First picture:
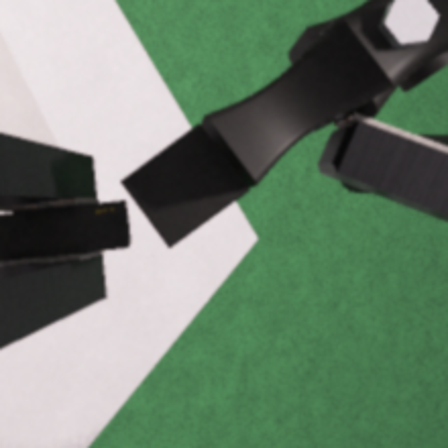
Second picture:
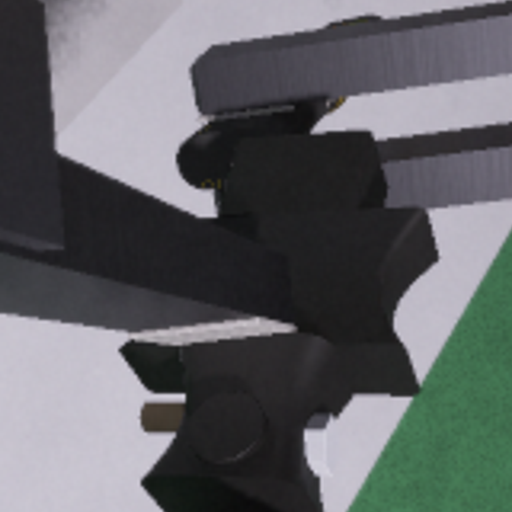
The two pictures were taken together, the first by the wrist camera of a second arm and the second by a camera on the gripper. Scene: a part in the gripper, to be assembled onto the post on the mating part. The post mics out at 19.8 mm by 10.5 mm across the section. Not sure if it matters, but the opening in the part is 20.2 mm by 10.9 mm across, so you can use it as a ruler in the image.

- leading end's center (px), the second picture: (313, 164)
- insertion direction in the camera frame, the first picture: [-0.99, 0.11, 0.12]
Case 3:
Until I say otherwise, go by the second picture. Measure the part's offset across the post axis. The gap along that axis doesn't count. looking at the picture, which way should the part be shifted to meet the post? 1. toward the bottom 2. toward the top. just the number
1
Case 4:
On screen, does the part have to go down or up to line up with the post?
Down
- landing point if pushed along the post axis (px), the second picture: (320, 156)
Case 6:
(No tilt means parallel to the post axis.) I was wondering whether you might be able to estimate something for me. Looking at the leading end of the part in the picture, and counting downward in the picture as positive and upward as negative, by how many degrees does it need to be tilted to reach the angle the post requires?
+30°
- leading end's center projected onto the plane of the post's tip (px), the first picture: (120, 219)
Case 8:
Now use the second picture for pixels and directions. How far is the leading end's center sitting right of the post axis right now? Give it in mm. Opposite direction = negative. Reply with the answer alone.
18.4
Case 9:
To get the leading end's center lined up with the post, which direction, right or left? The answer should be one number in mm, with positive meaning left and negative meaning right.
18.4
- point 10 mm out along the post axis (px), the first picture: (171, 218)
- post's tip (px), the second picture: (224, 159)
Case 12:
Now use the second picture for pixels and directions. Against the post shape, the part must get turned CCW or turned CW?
CCW
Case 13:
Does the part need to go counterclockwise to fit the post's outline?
Yes
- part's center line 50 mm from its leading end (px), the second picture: (259, 402)
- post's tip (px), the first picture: (127, 223)
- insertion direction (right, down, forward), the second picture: [0.27, -0.49, 0.83]
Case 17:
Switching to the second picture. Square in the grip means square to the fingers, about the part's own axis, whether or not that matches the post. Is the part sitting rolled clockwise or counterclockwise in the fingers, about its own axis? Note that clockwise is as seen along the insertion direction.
clockwise
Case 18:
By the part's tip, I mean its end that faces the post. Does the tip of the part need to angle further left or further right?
Further right
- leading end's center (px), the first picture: (145, 216)
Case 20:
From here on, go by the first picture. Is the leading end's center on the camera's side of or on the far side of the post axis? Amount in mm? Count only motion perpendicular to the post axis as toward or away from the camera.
camera's side, 18.5 mm
